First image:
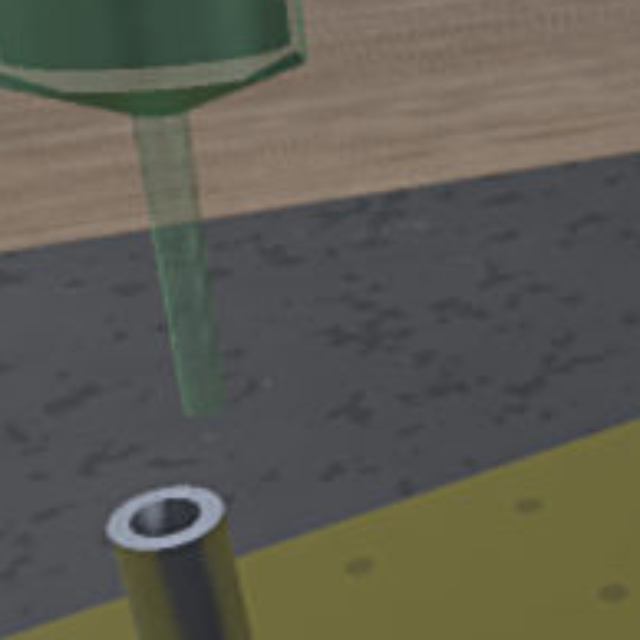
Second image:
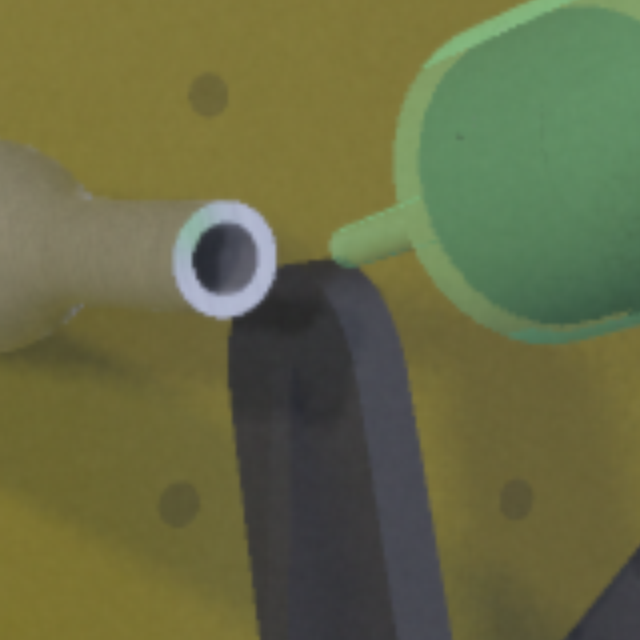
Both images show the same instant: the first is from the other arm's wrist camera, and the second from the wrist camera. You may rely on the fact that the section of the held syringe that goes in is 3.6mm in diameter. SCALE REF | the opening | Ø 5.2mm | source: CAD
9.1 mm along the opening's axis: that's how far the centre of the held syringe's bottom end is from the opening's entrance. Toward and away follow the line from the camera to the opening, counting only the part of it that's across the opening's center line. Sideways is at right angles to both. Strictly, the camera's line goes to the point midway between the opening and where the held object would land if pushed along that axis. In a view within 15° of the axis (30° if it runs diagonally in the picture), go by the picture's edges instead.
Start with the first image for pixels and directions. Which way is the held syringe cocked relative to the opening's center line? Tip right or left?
left
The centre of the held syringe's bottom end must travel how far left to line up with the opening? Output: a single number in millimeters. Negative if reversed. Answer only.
4.4
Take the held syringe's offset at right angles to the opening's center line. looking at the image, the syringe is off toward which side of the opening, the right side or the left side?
the right side
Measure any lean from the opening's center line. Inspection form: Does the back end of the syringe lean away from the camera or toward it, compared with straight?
The back end leans 10.8° away from the camera.
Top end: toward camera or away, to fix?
toward
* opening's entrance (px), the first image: (165, 517)
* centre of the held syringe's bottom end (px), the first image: (206, 410)
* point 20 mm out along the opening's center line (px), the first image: (104, 277)
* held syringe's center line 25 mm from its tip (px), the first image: (151, 60)
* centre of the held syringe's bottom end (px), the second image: (348, 247)
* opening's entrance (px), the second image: (225, 259)
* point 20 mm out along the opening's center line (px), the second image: (374, 267)
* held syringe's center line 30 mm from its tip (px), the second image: (588, 161)
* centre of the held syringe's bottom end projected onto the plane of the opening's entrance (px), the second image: (283, 244)
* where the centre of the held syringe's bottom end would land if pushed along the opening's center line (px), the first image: (229, 513)
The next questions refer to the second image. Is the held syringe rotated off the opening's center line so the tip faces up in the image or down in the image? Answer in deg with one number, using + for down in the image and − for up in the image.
11.0
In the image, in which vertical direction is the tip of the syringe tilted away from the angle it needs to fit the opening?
Down
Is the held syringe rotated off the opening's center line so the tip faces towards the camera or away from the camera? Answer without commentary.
away
